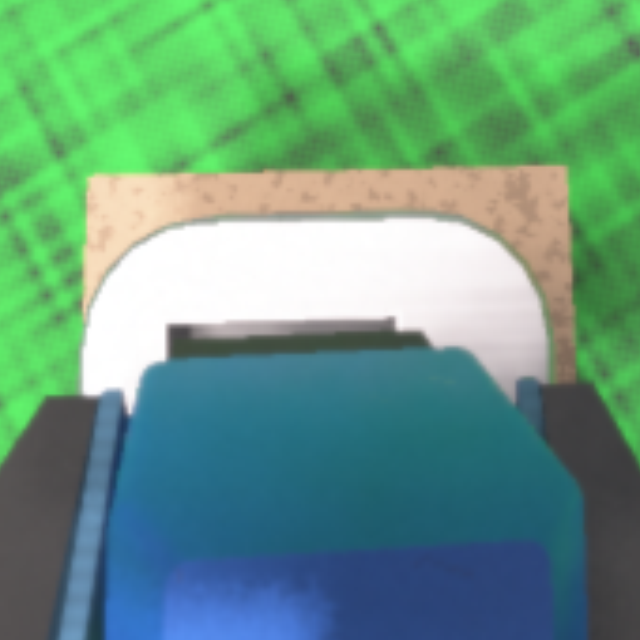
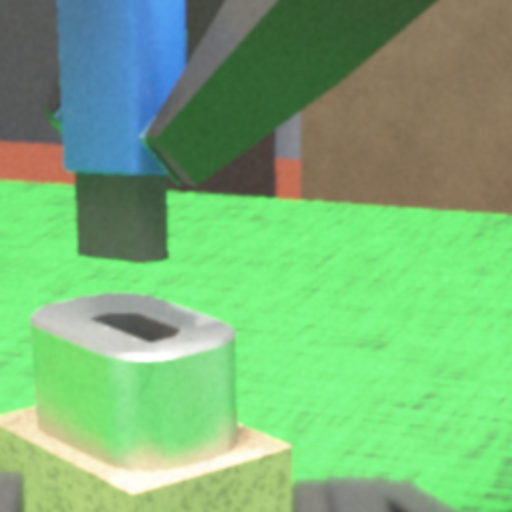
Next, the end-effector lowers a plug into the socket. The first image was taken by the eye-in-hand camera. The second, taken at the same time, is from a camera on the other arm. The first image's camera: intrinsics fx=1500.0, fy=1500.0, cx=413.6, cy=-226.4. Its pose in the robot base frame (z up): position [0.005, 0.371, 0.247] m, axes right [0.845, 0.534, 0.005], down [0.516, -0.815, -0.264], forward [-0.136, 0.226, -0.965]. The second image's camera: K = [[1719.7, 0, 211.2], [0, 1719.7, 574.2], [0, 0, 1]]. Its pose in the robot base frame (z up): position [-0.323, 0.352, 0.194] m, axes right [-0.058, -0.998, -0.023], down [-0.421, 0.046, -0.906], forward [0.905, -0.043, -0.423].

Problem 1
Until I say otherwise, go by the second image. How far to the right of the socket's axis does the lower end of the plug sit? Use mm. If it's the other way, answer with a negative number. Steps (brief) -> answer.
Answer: Tip at (127, 258), socket at (138, 325)
Gap along the axis ≈ 13.0 mm
Pushed straight in, it lands at (130, 323)
Its miss has a component of 8.1 px to the left
Scale that way ≈ 5.07 px/mm
Offset = 8.1 / 5.07 = 1.6 mm
Answer: -1.6

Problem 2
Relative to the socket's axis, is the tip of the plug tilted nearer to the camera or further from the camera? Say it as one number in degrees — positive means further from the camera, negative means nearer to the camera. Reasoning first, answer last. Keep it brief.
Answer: If it were straight, the plug would be seen about 75° from end-on
It's seen about 85° from end-on
Its rear end leans 85 - 75 = 10° further from the camera, so its tip points nearer to the camera
Answer: -10

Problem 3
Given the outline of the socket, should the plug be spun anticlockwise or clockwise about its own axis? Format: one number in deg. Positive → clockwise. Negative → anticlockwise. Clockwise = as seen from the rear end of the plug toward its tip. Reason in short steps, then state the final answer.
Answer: Across its tip, its midline runs from (107, 260) to (146, 257)
Matched to the socket, that would run from (107, 260) to (146, 257)
So it's rolled about 0°
Answer: 0

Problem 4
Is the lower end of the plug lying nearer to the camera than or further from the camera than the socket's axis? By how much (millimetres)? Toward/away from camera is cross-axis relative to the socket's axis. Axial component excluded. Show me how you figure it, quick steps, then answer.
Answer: Tip at (127, 258), socket at (138, 325)
Gap along the axis ≈ 13.0 mm
Pushed straight in, it lands at (130, 323)
Its miss has a component of 2.8 px further from the camera
Scale that way ≈ 1.47 px/mm
Offset = 2.8 / 1.47 = 1.9 mm
Answer: further, 1.9 mm
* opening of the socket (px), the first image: (281, 374)
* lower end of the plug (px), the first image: (298, 389)
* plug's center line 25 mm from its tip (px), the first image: (319, 474)
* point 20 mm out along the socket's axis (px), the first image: (262, 404)
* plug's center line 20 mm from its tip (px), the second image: (124, 153)
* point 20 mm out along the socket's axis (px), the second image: (134, 225)
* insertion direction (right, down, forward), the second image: [0.02, 0.91, 0.42]
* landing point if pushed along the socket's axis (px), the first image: (308, 371)

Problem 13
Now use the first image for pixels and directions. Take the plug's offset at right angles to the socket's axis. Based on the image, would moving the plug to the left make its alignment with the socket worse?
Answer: No

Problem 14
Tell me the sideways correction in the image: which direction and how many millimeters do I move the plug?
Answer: Left, 2.5 mm

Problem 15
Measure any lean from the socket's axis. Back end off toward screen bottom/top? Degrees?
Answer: Toward screen bottom, 6°

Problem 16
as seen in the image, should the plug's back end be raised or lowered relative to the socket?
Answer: it should be raised.
